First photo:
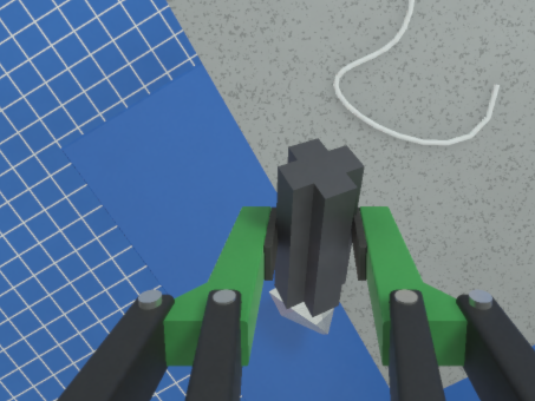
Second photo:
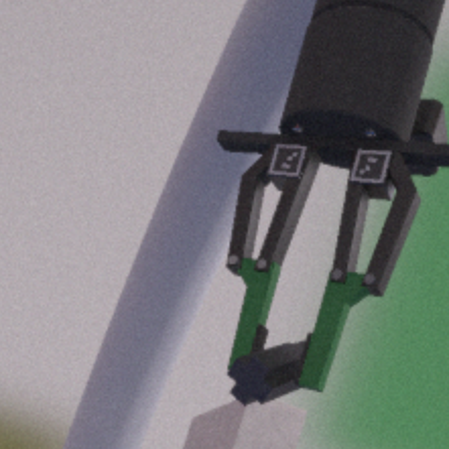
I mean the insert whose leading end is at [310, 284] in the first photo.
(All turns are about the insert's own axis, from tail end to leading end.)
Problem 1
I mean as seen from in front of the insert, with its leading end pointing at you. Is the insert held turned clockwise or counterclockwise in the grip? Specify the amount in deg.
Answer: 28° clockwise

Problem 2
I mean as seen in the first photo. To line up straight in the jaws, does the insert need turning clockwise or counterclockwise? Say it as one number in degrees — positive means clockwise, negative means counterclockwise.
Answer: 28

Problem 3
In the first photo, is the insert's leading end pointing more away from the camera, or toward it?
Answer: away
